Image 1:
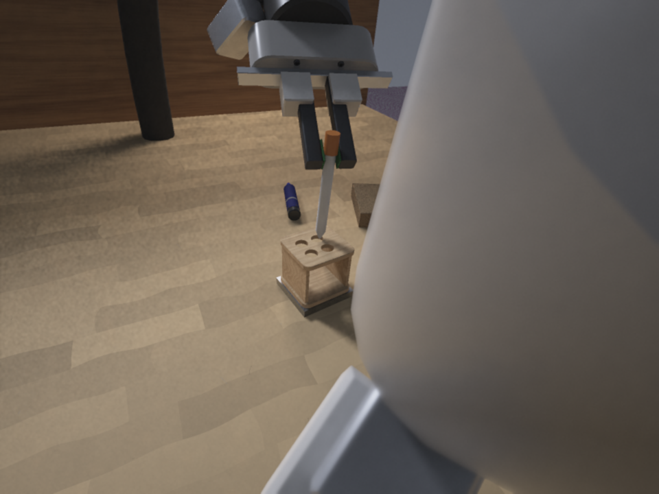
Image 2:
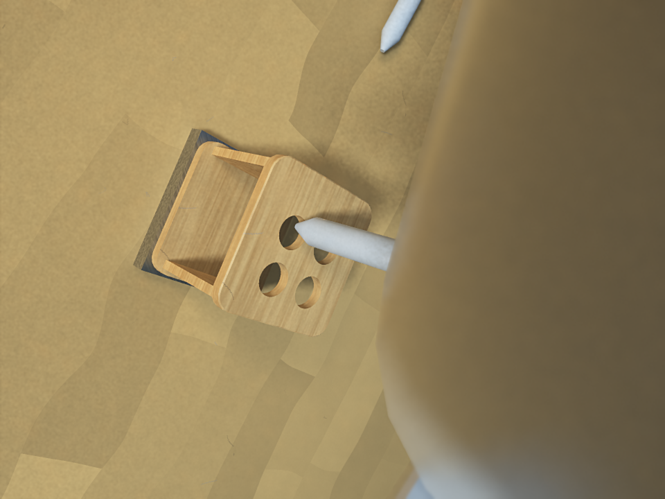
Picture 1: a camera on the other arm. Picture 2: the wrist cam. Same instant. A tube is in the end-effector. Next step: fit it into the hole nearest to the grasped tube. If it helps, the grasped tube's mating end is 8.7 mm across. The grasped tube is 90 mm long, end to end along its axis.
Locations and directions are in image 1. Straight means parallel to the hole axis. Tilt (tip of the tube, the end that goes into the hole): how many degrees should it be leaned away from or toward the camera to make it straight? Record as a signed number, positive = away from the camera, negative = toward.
-2°
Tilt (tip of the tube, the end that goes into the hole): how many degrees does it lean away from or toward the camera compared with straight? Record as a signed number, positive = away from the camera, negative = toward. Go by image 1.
2°
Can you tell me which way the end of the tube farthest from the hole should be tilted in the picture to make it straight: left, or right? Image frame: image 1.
Left
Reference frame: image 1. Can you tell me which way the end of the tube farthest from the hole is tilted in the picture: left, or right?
Right
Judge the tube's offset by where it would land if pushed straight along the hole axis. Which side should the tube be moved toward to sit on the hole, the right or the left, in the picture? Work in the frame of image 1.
left
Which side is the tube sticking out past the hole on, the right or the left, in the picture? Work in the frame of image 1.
right
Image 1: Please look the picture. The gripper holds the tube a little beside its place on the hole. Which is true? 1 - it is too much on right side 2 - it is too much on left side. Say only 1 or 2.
1
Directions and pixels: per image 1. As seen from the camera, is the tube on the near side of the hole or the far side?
far
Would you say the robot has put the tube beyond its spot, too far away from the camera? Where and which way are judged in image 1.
Yes
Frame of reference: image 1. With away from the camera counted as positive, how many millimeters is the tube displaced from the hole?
1 mm
